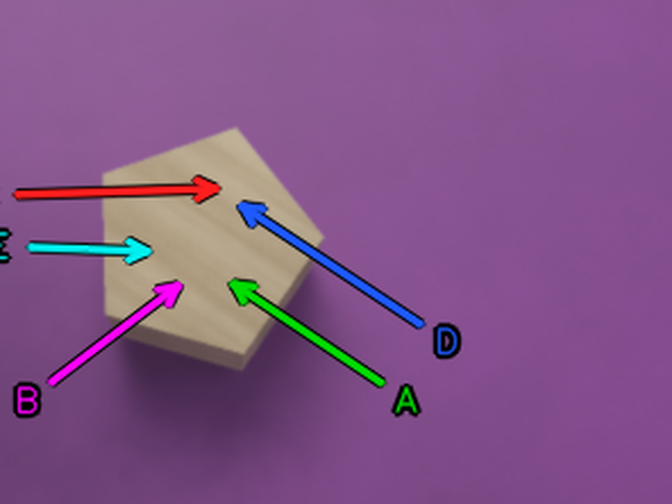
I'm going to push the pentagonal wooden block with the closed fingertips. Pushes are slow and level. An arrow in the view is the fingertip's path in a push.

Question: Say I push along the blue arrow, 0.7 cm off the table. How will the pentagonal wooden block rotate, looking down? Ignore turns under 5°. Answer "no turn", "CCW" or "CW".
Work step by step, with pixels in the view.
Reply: The push goes from (420, 324) to (242, 206).
In the view, it goes mostly left.
The center of mass is at (203, 255). Projected to the push's height, it's at (204, 263).
The push's line passes above the center of mass.
Pushing left, above the center of mass, turns it counterclockwise.
Answer: CCW
